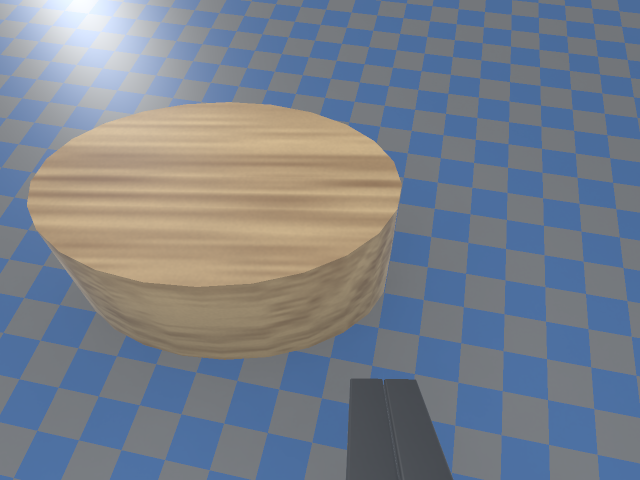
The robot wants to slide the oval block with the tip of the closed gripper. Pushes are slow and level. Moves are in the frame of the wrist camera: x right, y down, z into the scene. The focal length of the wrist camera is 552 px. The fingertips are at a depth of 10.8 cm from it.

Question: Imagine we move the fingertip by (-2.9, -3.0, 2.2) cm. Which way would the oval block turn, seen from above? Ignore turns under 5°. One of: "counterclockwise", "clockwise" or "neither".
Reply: neither
